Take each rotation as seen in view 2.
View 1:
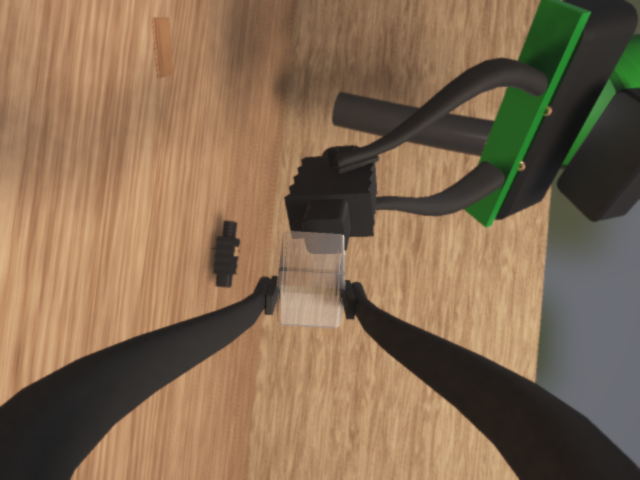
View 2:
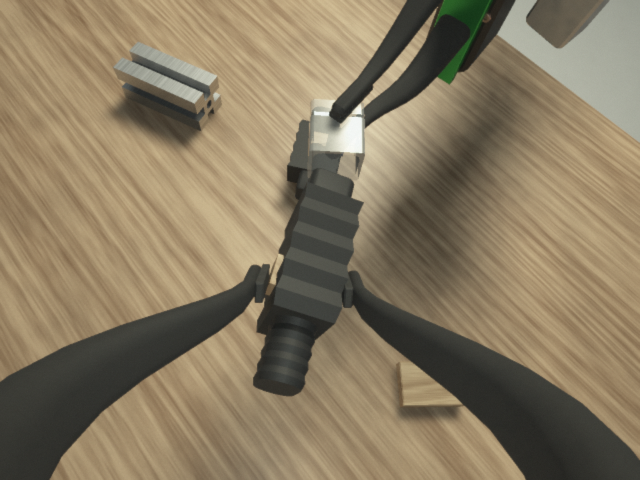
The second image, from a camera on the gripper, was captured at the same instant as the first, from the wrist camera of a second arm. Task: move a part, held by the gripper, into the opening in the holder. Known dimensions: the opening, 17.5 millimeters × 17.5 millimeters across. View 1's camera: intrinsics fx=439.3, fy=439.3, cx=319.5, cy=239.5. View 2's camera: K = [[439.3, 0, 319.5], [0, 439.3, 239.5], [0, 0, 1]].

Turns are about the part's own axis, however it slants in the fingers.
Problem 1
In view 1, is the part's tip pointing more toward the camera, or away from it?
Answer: Toward
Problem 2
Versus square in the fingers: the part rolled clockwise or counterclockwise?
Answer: Clockwise
